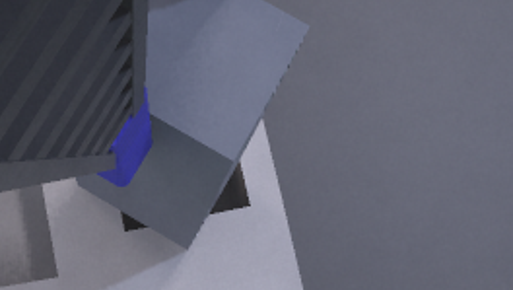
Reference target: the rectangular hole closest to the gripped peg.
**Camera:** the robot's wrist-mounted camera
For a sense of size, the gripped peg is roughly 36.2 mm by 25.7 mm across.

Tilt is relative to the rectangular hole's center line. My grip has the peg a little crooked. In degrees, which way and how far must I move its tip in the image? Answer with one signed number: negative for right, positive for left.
-1.7°
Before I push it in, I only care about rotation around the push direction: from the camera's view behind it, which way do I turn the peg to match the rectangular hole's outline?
Counterclockwise
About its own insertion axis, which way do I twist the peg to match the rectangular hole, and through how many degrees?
Counterclockwise, through 42.0 degrees.
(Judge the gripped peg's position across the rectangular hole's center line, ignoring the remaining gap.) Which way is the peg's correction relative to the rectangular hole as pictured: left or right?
Right
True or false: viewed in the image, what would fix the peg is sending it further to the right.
True
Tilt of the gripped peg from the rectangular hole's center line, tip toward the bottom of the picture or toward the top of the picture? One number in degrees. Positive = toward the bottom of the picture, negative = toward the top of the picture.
0.8
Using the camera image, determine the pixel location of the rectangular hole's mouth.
(178, 175)
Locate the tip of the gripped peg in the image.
(155, 179)
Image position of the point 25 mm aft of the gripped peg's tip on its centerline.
(157, 159)
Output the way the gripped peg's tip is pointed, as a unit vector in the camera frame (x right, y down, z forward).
[-0.03, 0.33, 0.94]
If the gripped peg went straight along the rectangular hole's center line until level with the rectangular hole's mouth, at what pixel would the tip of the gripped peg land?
(155, 179)
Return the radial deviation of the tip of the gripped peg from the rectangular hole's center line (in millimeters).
7
